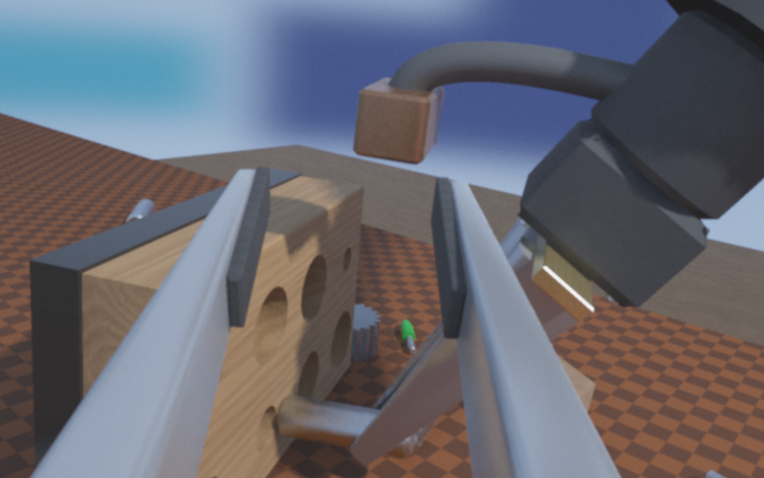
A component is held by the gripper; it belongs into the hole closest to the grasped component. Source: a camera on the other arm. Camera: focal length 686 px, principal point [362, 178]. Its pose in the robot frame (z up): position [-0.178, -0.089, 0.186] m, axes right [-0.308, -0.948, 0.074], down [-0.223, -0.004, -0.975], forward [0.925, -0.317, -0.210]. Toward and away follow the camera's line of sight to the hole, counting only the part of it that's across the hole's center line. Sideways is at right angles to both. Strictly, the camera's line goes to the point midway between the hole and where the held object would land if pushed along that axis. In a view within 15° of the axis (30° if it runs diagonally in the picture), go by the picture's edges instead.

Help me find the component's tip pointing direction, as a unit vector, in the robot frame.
[0.57, 0.82, -0.06]
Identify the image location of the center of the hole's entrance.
[266, 428]
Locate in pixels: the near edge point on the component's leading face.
[277, 412]
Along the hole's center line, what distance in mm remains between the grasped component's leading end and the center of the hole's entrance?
0.6 mm
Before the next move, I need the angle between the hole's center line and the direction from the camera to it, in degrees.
70°
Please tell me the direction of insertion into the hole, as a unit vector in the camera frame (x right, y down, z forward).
[-0.95, -0.13, 0.29]
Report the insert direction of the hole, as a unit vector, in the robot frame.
[0.59, 0.81, 0.00]
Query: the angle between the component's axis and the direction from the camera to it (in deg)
70°
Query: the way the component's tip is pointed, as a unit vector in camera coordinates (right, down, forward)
[-0.96, -0.07, 0.28]
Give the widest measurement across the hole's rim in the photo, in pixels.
48 px
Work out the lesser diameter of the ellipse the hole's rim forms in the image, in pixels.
15 px
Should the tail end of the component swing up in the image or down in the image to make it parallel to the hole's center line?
down
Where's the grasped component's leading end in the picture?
[282, 414]
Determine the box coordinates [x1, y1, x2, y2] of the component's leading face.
[276, 399, 288, 429]
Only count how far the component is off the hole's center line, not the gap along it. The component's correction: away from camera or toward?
Toward the camera.
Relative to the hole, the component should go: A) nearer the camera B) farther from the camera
A
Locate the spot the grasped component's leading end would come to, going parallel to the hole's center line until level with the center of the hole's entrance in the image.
[281, 414]
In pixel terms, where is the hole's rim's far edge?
[273, 430]
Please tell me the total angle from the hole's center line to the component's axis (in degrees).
4°
